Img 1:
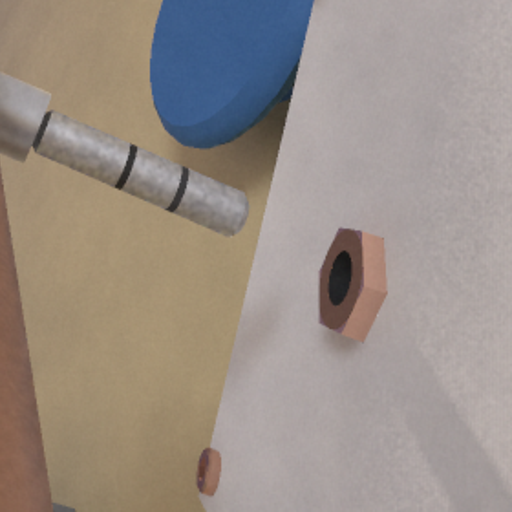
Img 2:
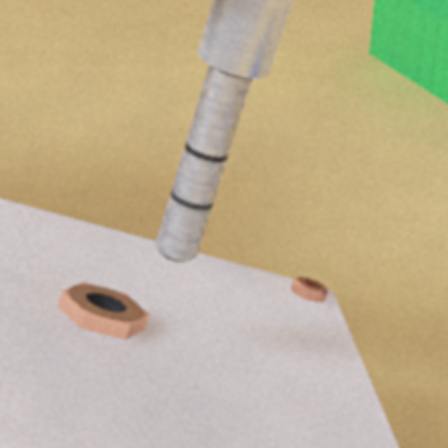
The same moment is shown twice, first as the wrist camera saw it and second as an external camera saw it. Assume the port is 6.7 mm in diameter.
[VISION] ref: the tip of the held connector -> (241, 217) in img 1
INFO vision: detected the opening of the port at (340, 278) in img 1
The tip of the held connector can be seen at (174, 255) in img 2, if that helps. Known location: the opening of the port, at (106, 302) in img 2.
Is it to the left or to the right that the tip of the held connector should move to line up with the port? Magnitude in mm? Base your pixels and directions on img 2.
7 mm left
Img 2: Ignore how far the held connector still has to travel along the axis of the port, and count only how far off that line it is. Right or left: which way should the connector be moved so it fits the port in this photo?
left
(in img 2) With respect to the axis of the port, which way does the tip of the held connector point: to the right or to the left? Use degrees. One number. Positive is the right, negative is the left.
1.9
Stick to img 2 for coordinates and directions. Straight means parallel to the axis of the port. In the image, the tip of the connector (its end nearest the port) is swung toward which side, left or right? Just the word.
right
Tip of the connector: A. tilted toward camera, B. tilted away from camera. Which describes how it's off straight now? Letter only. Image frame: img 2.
B
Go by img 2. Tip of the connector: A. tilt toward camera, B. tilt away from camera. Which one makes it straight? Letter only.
A
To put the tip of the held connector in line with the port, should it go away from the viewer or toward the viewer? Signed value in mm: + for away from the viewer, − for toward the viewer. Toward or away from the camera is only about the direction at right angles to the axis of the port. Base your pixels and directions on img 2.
2
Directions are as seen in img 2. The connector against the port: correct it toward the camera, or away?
away
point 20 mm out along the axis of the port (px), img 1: (182, 223)
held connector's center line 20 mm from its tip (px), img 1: (104, 157)
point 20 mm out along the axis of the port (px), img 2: (145, 180)
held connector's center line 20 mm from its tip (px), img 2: (213, 129)
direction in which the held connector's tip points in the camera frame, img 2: [-0.25, 0.79, 0.56]
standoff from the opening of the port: 11 mm
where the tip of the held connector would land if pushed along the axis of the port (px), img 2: (151, 323)
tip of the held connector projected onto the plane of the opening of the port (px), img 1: (324, 245)
